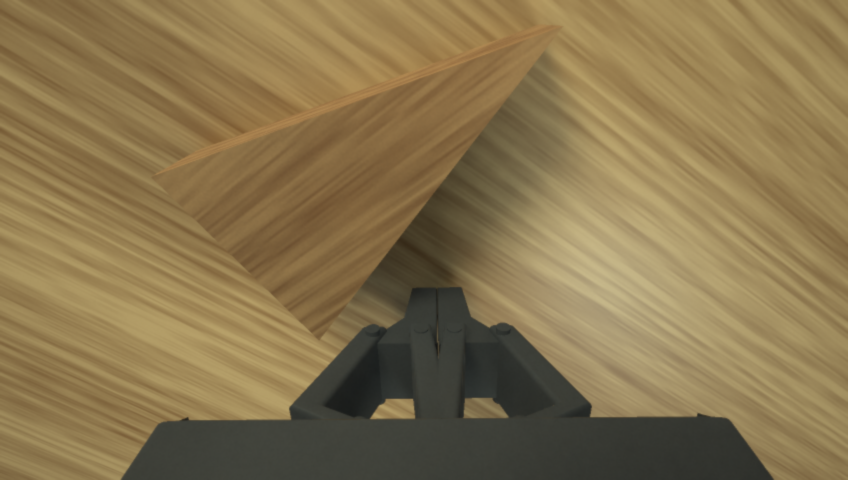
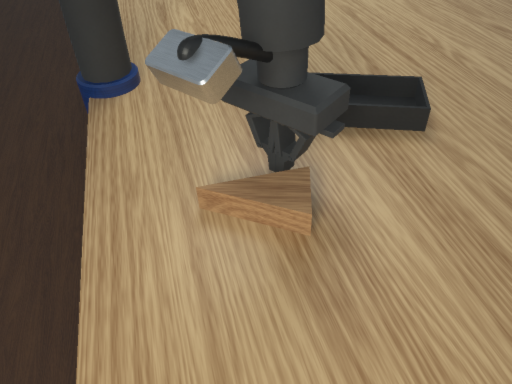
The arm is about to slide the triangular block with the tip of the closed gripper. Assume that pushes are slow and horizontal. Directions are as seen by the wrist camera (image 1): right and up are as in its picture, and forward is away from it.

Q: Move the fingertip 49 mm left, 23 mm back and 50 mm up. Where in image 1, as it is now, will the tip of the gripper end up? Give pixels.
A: (288, 169)

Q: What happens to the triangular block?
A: It slides, and turns clockwise by about 55° (seen from above).

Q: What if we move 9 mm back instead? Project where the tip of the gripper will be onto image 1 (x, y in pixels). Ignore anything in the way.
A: (438, 316)
